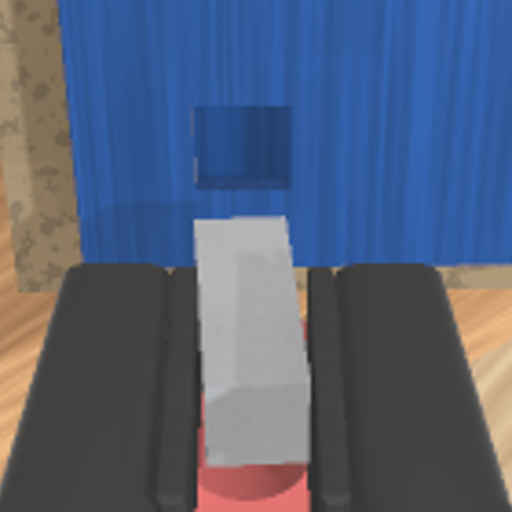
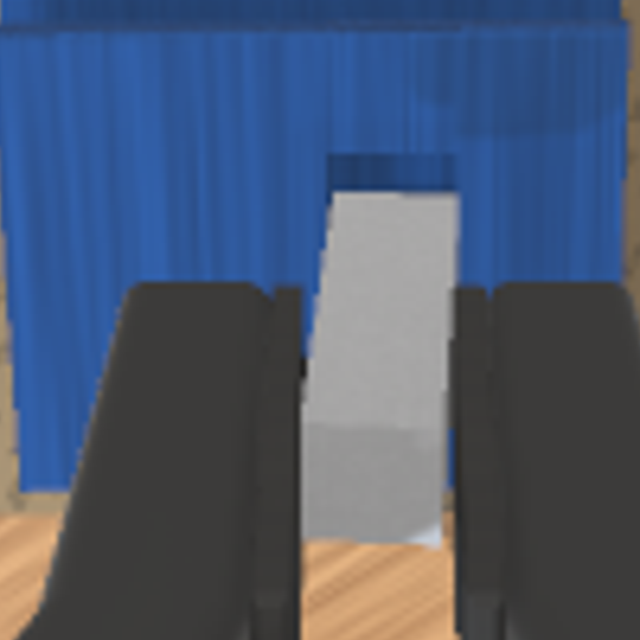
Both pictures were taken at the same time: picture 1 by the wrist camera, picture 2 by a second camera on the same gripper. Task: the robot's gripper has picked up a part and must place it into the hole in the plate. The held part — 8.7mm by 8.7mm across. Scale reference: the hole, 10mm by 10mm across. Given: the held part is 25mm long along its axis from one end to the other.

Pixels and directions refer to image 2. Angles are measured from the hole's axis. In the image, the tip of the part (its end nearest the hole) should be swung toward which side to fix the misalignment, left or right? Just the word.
left
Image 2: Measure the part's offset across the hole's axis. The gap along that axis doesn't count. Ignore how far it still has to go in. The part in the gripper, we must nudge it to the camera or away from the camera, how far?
Away from the camera, 5 mm.
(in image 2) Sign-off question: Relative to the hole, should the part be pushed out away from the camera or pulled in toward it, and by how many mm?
Out away from the camera, 5 mm
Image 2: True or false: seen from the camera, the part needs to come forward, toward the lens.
False
